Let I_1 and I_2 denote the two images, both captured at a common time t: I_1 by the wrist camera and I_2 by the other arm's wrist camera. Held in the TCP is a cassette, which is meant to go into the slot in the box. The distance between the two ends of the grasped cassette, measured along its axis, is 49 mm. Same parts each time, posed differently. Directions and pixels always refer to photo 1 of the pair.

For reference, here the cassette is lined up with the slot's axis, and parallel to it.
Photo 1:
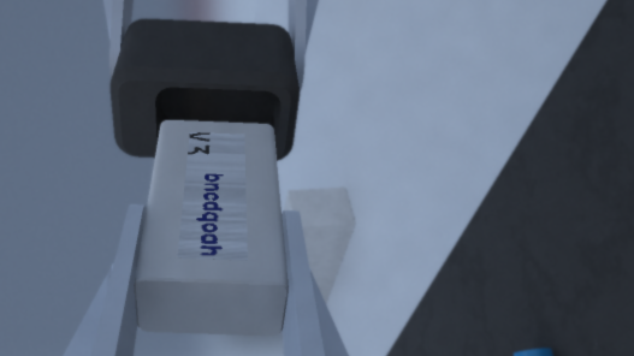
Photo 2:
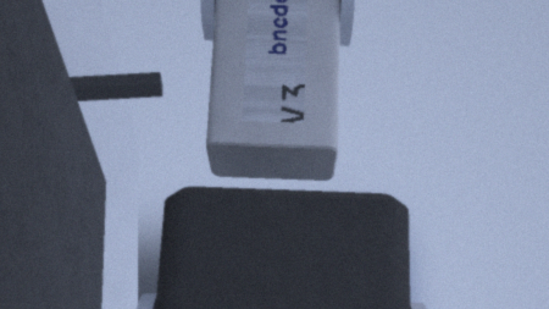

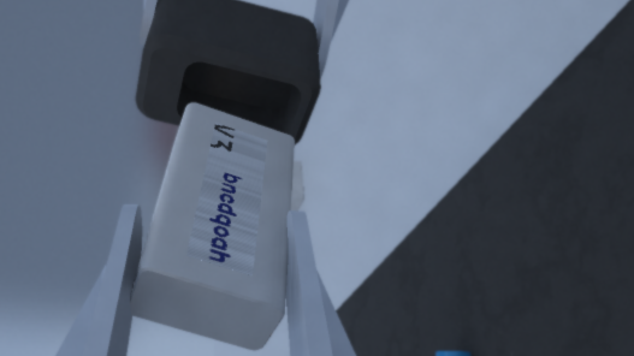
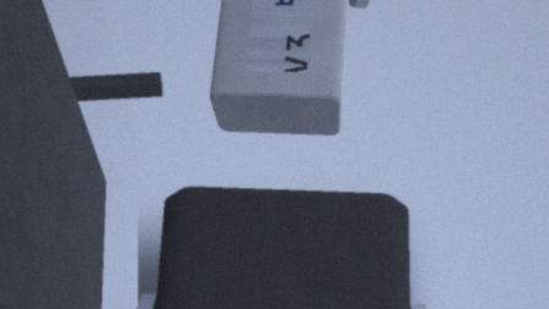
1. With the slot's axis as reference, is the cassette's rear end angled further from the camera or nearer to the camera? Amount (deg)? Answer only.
0 degrees
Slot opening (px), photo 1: (238, 103)
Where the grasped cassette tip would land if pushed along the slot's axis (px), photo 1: (238, 94)
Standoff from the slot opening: 19.4 mm

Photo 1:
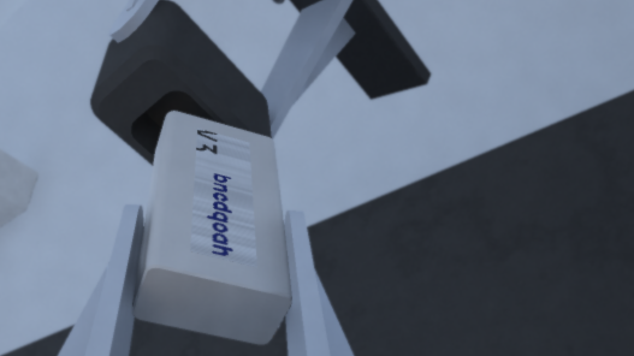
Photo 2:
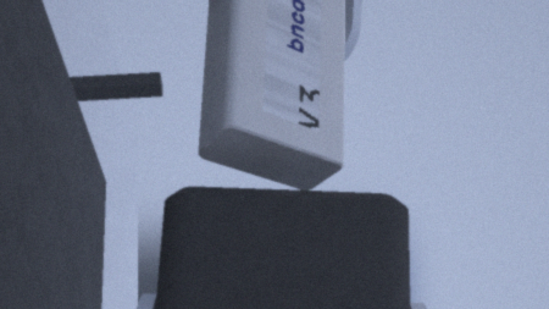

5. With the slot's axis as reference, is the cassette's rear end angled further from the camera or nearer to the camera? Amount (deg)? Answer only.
0 degrees
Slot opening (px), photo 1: (194, 148)
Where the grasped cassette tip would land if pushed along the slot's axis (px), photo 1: (214, 131)
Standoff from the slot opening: 7.1 mm
